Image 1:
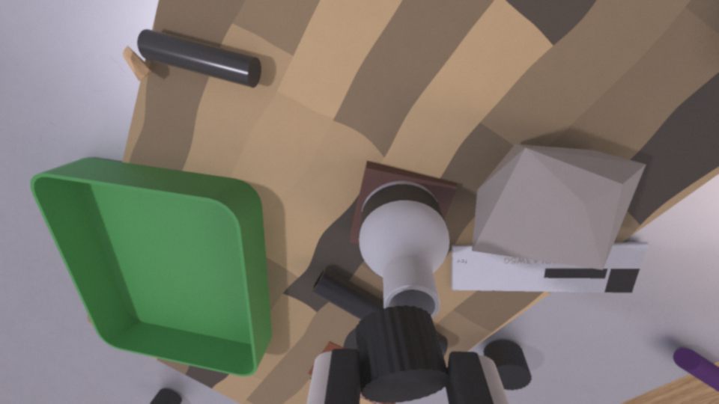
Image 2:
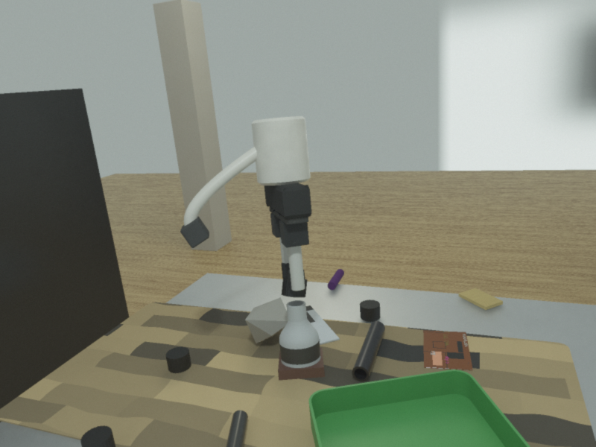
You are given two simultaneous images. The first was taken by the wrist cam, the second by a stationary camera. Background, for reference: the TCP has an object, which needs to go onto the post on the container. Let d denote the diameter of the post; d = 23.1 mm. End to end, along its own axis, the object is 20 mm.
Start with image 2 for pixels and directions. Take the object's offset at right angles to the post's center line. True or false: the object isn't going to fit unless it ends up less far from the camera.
False
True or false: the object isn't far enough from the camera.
True
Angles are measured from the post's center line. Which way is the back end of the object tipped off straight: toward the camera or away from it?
The back end is tipped away from the camera.
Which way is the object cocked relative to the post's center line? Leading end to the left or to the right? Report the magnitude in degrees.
left, 11°
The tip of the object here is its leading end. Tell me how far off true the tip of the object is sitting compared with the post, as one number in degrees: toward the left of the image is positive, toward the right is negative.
11°
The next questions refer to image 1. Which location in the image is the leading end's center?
[393, 326]
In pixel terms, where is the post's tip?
[411, 306]
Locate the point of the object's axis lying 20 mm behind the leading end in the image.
[405, 386]
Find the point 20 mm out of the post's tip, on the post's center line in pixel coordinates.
[417, 351]
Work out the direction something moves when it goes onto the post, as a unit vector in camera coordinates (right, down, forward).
[0.05, -0.46, 0.89]
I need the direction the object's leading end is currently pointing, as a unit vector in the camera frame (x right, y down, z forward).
[-0.10, -0.64, 0.77]
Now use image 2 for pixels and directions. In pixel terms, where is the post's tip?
[295, 303]
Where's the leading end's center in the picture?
[293, 295]
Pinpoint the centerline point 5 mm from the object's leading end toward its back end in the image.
[293, 291]
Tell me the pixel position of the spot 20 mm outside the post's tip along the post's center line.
[294, 287]
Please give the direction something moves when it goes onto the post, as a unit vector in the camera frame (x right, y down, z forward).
[0.08, 0.98, 0.18]
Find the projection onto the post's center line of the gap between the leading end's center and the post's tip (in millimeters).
13 mm
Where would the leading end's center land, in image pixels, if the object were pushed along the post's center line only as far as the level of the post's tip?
[294, 306]
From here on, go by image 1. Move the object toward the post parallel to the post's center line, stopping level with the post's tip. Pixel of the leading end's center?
[392, 299]
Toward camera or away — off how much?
4 mm toward the camera.
